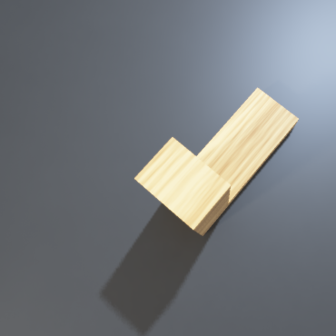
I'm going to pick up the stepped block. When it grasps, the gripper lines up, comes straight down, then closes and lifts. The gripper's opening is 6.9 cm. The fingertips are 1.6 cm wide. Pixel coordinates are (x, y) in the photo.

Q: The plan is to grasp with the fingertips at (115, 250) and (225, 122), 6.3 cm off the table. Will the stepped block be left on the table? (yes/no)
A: no
